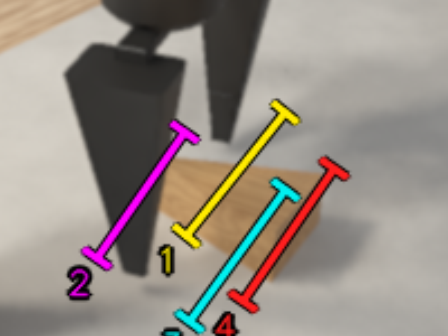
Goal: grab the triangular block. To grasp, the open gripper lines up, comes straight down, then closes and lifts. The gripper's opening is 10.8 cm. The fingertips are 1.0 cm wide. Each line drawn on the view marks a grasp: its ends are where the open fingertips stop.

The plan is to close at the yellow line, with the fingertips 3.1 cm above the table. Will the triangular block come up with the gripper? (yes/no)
no
